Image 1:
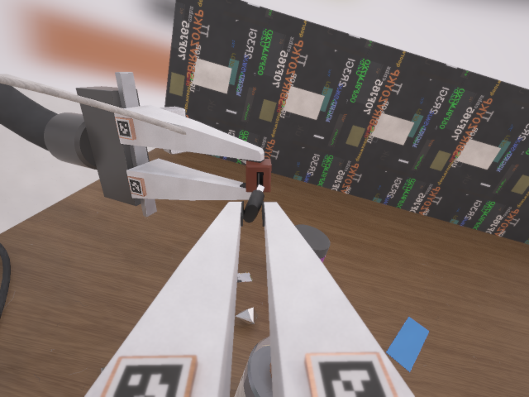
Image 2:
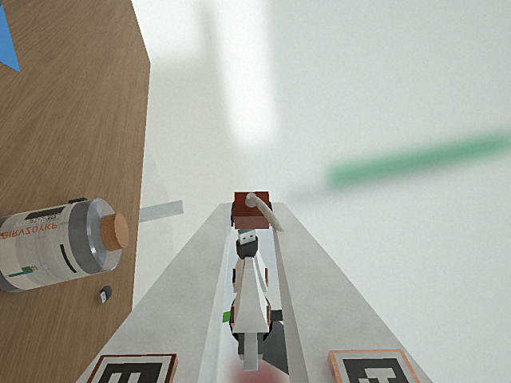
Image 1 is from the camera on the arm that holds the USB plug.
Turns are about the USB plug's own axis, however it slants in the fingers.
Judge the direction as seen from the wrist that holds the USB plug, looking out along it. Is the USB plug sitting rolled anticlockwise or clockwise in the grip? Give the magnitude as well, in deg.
clockwise, 21 degrees
